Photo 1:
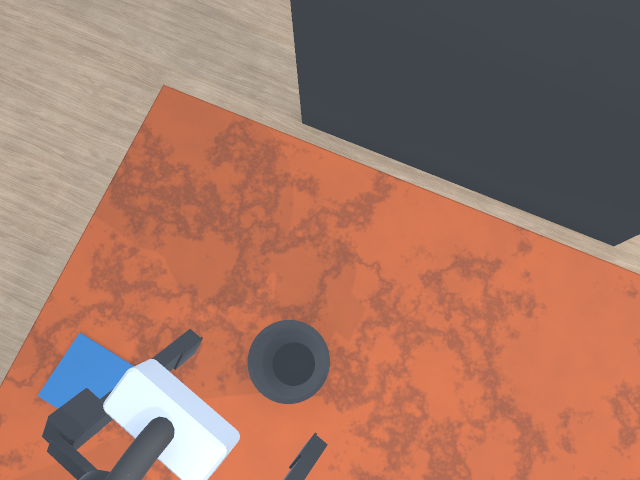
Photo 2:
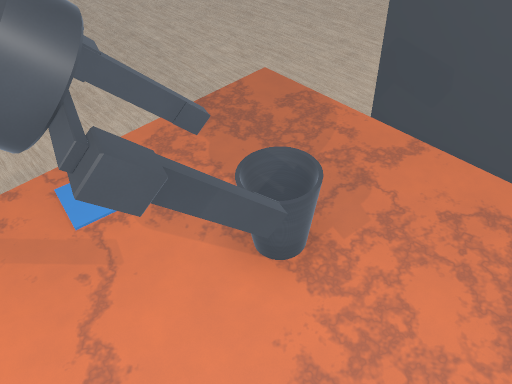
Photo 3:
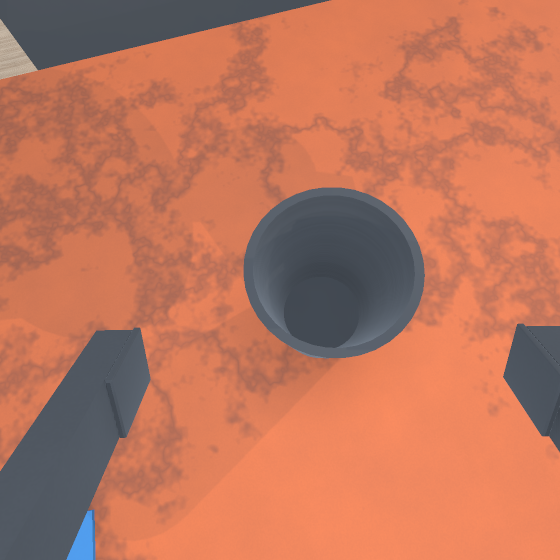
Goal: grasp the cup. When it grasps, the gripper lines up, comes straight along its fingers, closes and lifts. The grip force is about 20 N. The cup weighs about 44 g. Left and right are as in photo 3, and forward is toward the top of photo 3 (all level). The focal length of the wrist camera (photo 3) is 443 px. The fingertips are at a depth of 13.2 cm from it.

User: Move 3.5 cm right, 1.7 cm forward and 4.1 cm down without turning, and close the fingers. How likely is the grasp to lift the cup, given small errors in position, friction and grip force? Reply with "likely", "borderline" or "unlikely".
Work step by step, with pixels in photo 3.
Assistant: Open fingertips: [270, 325] and [544, 322]
Their height above the table: 5.2 cm
Way in: a finger hits the cup at [267, 326].
Answer: unlikely

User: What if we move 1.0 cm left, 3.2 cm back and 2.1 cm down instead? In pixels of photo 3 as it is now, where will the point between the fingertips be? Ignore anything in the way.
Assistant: [292, 462]

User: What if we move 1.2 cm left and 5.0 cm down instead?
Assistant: [286, 370]

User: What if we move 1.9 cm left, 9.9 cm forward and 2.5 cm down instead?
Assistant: [269, 125]

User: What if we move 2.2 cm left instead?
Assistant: [251, 352]

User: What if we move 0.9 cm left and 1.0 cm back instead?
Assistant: [297, 386]

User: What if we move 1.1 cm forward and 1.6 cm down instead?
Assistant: [321, 327]

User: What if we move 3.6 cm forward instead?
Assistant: [322, 241]

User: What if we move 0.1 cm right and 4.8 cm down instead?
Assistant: [319, 369]
